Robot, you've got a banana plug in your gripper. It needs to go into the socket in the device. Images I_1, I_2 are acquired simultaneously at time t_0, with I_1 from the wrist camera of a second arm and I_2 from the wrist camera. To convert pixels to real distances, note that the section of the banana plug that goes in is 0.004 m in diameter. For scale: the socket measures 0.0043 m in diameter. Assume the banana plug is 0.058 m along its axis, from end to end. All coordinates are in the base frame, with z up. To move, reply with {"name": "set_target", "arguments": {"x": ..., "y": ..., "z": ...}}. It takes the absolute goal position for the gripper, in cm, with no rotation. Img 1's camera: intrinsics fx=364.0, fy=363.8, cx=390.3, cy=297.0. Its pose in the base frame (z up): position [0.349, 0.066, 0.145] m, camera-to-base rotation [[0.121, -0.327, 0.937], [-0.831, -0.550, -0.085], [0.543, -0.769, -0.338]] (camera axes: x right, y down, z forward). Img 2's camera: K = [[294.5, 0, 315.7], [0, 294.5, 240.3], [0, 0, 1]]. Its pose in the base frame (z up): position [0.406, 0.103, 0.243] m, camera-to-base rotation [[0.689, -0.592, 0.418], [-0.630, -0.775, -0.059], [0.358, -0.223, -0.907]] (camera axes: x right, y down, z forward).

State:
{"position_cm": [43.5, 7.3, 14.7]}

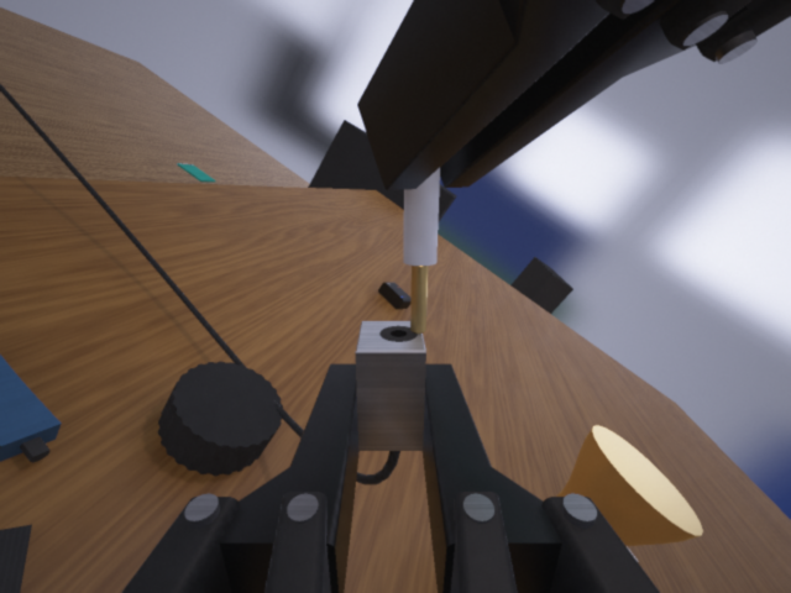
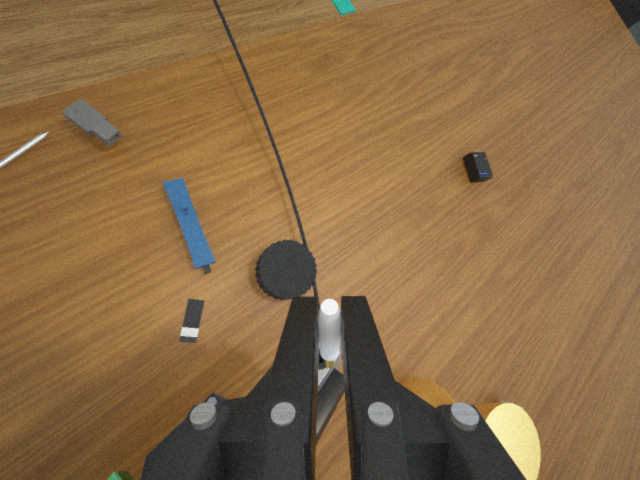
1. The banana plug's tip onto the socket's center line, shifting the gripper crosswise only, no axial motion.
{"name": "set_target", "arguments": {"x": 43.4, "y": 7.7, "z": 14.4}}
